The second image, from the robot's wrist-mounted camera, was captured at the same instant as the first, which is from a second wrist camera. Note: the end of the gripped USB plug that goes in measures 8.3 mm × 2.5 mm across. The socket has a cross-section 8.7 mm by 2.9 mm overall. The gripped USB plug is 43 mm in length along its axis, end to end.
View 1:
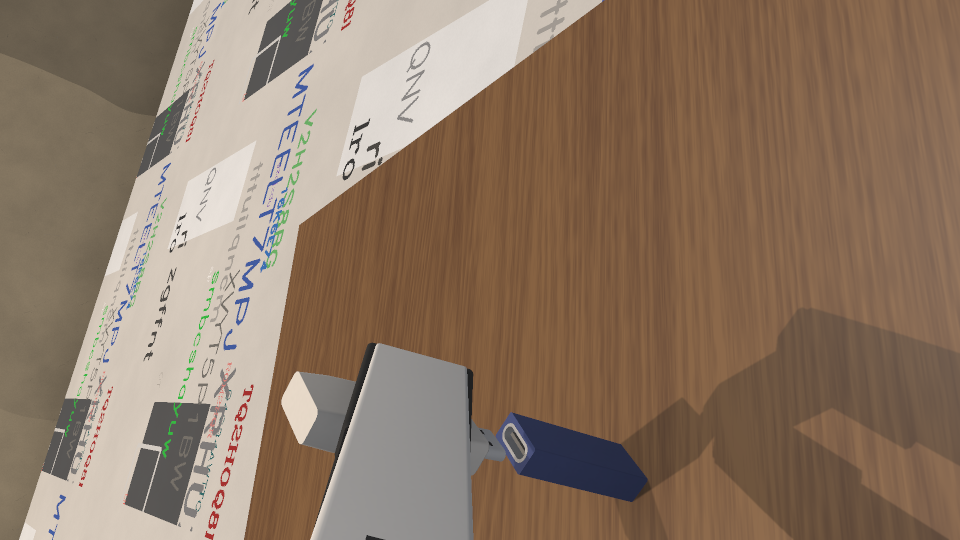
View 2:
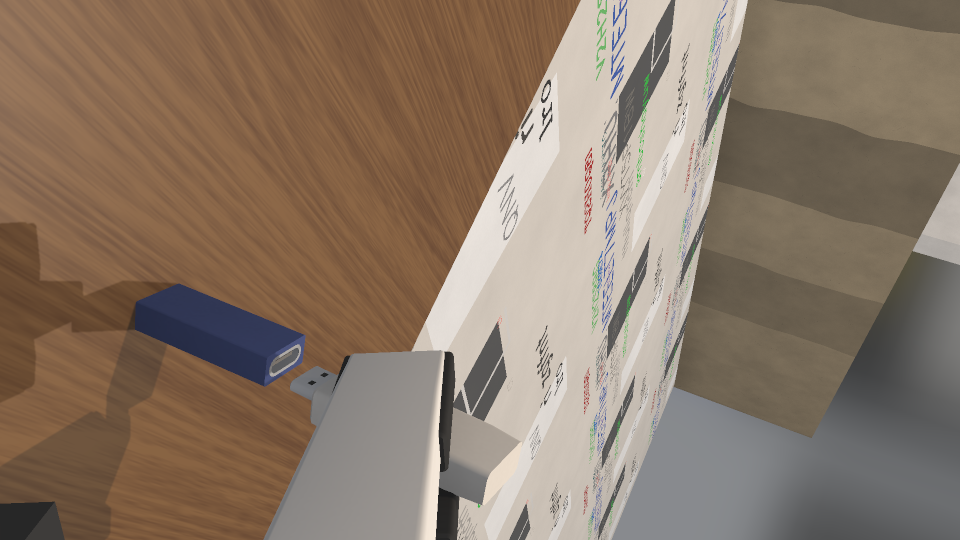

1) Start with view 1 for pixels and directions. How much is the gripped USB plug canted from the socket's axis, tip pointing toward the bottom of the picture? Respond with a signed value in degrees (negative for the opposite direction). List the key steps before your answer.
Tip at (495, 445)
30 mm back along its center line: (364, 419)
If it were straight, that would be at (361, 410)
The difference has a component of 8.2 px toward the bottom of the picture
At about 5.88 px/mm, that's 8.2 / 5.88 = 1.4 mm
Its tail end leans asin(1.4 / 30) = 3° that way, so its tip points toward the top of the picture
So: -3
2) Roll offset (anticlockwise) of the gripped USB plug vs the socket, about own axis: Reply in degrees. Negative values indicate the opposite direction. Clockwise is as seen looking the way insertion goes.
2
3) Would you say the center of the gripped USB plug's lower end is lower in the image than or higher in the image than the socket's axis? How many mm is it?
Lower, 1.5 mm
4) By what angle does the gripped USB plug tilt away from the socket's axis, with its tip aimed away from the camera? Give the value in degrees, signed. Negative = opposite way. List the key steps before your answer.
If it were straight, the gripped USB plug would be seen about 53° from end-on
It's seen about 50° from end-on
Its tail end leans 53 - 50 = 3° nearer to the camera, so its tip points further from the camera
So: 3
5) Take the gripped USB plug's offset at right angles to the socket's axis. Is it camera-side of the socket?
Yes.
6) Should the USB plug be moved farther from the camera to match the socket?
Yes
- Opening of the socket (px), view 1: (514, 442)
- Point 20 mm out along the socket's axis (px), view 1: (432, 420)
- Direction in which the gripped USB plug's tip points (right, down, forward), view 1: [0.76, 0.27, 0.59]
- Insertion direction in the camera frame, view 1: [0.79, 0.31, 0.53]
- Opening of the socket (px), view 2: (285, 360)
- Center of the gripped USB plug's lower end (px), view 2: (303, 377)
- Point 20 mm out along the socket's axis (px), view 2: (374, 397)
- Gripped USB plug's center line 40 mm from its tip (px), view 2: (488, 466)
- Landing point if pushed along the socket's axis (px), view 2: (276, 365)
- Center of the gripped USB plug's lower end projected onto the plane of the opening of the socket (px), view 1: (520, 452)
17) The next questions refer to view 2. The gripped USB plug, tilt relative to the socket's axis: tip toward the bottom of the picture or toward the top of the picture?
Up
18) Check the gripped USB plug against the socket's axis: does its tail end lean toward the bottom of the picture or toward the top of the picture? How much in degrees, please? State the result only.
Down, 2°
